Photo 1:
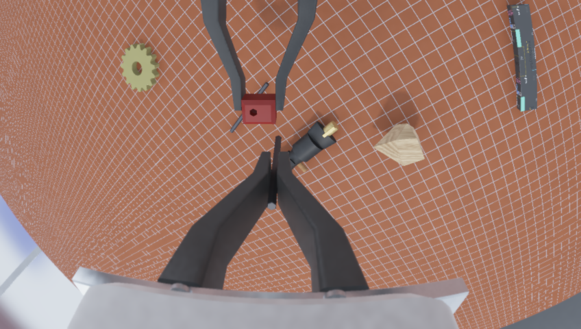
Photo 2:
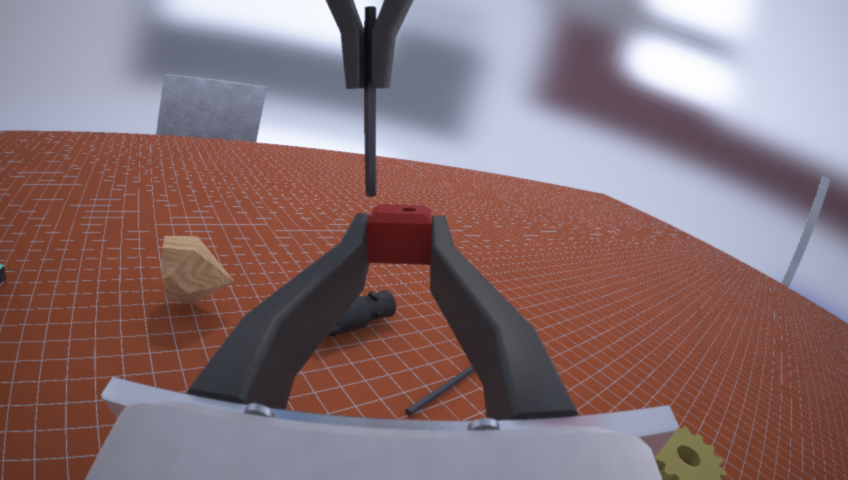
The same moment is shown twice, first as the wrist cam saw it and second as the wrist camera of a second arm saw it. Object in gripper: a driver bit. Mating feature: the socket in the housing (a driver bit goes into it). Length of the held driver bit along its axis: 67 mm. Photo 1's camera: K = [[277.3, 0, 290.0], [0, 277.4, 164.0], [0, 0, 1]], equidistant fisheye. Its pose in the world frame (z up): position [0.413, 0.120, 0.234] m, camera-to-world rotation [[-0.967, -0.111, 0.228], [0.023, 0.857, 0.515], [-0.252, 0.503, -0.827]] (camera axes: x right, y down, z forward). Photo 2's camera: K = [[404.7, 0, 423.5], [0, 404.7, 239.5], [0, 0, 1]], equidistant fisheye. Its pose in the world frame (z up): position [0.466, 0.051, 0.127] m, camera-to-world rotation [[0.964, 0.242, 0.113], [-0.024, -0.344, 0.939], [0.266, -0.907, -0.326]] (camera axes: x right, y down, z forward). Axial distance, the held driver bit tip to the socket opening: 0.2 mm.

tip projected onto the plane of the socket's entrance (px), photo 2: [371, 196]
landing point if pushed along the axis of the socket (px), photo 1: [278, 138]
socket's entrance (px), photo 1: [253, 112]
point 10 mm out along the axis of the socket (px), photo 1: [250, 118]
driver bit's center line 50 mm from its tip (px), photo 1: [273, 183]
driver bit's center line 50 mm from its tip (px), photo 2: [369, 54]
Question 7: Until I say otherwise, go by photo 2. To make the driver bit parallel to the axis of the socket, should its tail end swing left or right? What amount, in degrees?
right, 1 degree
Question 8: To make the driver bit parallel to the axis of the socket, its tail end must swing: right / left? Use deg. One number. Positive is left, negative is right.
-1
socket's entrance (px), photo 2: [409, 209]
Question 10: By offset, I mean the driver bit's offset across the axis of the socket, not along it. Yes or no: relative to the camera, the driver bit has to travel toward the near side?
Yes
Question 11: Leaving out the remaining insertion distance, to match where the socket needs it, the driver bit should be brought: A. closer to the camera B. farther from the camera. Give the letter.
A
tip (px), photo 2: [371, 195]
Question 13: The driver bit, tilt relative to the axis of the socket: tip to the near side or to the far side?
far side
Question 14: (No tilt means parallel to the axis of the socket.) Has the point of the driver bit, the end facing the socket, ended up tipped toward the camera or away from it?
Away from it
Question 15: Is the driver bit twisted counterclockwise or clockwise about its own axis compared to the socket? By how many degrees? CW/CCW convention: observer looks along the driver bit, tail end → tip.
Unclear from this view: somewhere between 15 degrees clockwise and 20 degrees counterclockwise. I'd look again from closer, or from another side.
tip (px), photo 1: [278, 138]
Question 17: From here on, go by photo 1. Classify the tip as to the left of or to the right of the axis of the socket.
right
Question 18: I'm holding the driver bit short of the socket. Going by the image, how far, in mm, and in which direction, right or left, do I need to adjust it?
18.1 mm, left
